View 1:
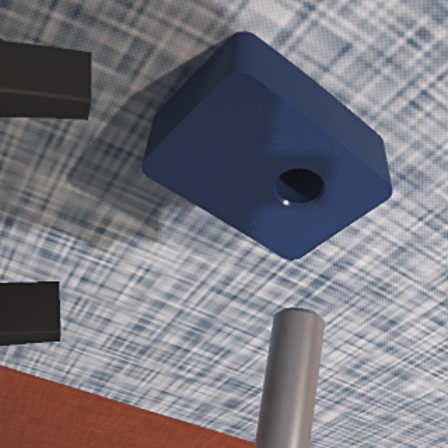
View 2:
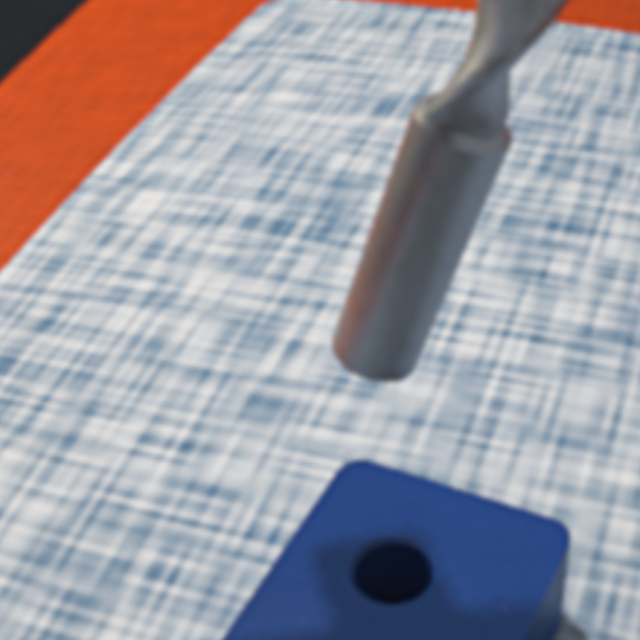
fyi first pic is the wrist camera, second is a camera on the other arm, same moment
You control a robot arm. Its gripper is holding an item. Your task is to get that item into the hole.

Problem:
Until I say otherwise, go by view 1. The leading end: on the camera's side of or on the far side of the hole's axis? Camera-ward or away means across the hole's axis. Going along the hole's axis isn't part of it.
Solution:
camera's side
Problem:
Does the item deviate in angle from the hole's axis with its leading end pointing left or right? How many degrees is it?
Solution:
right, 8°
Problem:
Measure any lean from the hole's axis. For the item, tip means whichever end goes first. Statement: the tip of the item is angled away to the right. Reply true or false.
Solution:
true
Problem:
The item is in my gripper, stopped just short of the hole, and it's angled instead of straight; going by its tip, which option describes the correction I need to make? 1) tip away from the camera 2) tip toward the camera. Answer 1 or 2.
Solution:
1
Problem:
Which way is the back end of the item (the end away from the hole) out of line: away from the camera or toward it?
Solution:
Away from the camera
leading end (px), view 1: (300,315)
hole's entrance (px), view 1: (298,188)
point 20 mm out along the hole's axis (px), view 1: (300,238)
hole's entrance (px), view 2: (393,570)
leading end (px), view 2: (372,357)
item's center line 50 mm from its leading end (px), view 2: (500,31)
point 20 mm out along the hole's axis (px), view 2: (388,485)
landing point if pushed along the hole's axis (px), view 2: (387,575)
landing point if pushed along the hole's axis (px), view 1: (296,184)
